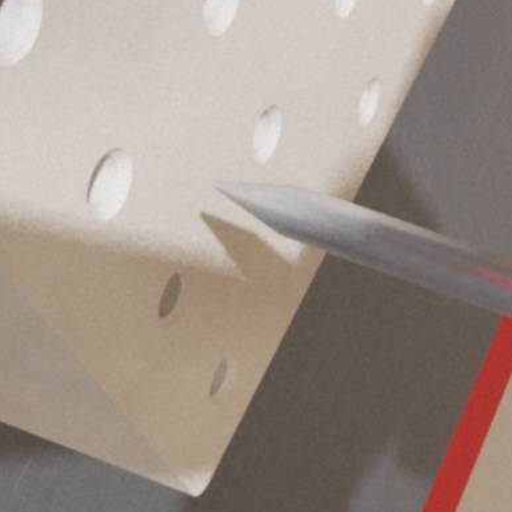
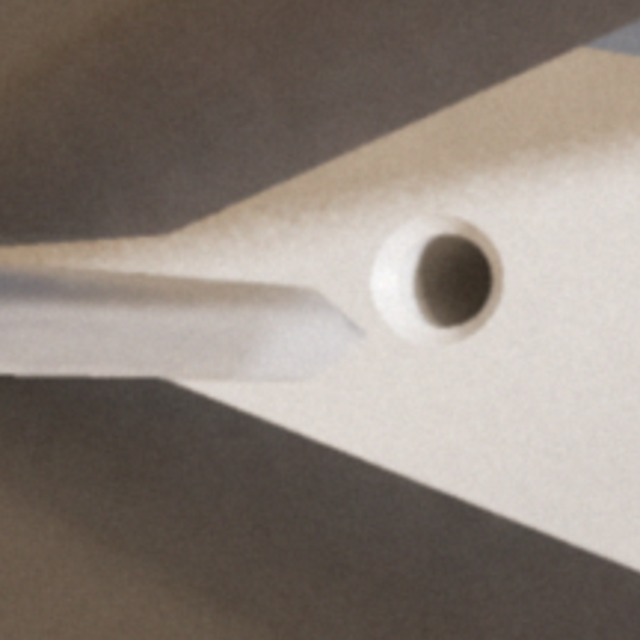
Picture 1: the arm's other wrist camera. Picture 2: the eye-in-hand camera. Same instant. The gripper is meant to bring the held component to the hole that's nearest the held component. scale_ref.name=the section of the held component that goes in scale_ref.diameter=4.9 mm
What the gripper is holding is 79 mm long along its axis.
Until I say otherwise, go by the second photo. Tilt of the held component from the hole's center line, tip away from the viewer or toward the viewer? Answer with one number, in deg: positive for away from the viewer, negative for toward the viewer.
-1.5

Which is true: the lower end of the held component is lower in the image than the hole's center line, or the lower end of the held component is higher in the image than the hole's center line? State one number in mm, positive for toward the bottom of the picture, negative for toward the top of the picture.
+3
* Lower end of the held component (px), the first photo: (216, 184)
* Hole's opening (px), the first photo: (109, 185)
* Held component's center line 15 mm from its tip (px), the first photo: (367, 237)
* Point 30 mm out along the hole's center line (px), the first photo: (408, 289)
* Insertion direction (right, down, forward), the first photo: [-0.93, -0.33, 0.13]
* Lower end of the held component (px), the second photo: (360, 336)
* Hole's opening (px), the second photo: (437, 280)
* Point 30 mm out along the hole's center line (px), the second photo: (171, 255)
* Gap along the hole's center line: 10 mm
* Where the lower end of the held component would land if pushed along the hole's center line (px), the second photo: (436, 340)
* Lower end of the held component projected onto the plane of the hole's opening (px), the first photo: (123, 152)

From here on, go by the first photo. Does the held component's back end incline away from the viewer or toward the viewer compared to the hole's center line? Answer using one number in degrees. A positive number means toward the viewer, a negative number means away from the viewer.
-1.5

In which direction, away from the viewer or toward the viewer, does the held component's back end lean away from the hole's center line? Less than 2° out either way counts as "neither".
neither
